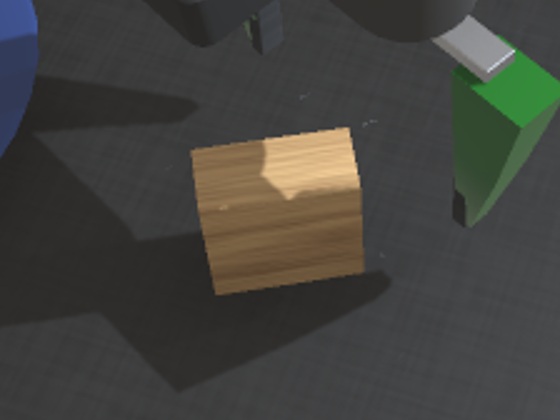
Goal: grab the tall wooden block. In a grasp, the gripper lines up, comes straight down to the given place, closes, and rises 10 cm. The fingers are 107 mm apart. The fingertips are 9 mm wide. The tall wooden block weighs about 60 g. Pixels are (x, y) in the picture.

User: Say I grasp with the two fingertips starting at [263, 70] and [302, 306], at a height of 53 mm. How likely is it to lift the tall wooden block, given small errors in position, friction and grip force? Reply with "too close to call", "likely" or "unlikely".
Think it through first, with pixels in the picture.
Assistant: Way in: clear.
The fingers overlap it by 7 mm from their tips.
Width at the pads: 27 mm
Once gripped, the pads press on it head-on.
Weight: about 60 g
Center of mass: [280, 213], 2 mm horizontally from the middle of where it's gripped
The pads can hold that.
Answer: likely
